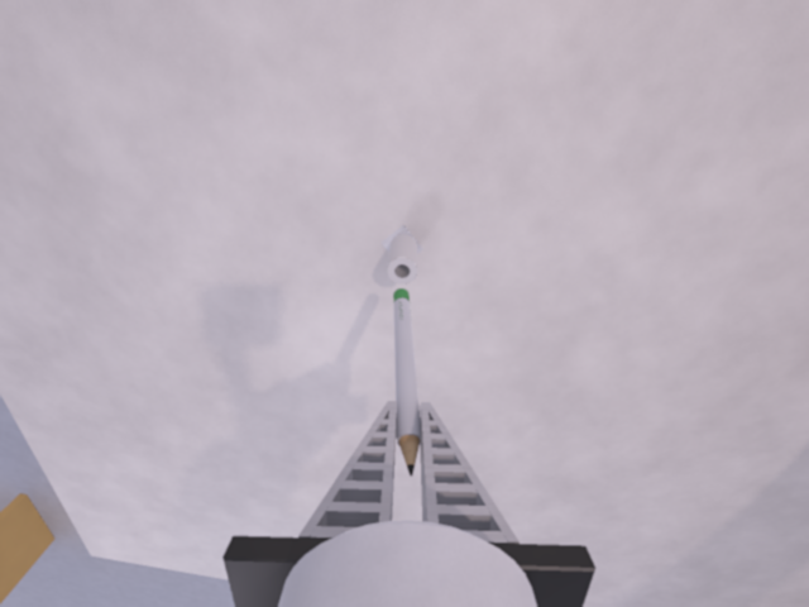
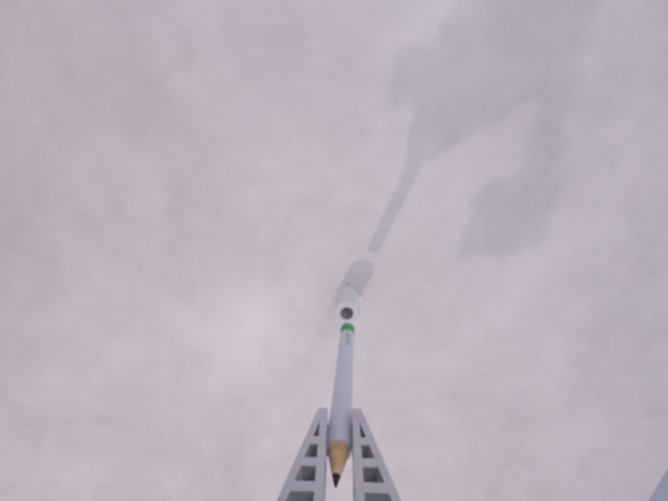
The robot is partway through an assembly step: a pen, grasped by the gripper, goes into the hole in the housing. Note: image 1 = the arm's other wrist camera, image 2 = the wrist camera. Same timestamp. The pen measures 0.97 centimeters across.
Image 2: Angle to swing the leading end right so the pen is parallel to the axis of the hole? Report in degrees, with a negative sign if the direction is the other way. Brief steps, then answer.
Leading end at x=347, y=328
50 mm back along its center line: x=344, y=369
If it were straight, that would be at x=349, y=370
The difference has a component of 5.2 px left
At about 1.85 px/mm, that's 5.2 / 1.85 = 2.8 mm
Its tail end leans asin(2.8 / 50) = 3° that way, so its leading end points right
=> -3
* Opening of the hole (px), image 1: x=402, y=271
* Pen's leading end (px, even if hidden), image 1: x=401, y=294
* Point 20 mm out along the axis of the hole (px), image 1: x=401, y=287
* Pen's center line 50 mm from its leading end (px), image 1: x=404, y=349
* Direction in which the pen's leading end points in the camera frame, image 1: [-0.04, -0.58, 0.82]
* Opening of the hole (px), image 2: x=346, y=313
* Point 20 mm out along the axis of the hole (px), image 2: x=347, y=324
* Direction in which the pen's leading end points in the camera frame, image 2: [0.08, -0.18, 0.98]
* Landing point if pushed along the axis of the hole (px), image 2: x=346, y=313
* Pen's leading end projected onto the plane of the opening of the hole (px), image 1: x=402, y=271
